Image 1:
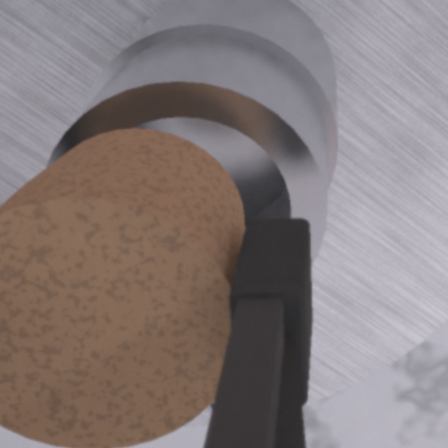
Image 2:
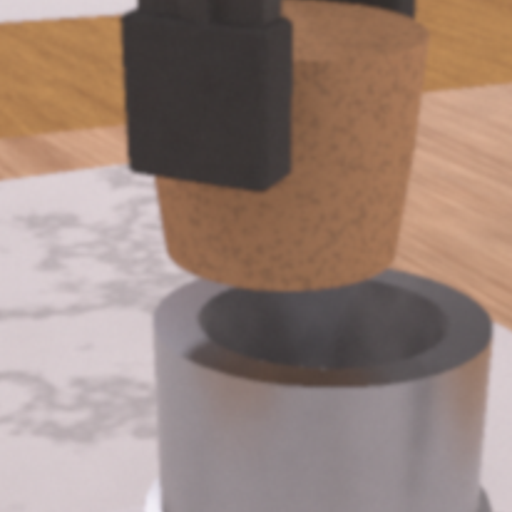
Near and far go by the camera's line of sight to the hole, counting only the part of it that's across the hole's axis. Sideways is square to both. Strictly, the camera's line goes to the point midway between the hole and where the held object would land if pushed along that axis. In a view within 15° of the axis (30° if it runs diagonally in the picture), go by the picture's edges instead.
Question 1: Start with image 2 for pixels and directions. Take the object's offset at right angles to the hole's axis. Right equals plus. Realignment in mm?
5.4 mm

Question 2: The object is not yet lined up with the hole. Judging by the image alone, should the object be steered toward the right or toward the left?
Toward the right

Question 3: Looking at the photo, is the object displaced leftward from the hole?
Yes

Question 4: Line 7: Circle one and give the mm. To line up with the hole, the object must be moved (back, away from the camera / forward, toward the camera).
Back, away from the camera, 2.2 mm
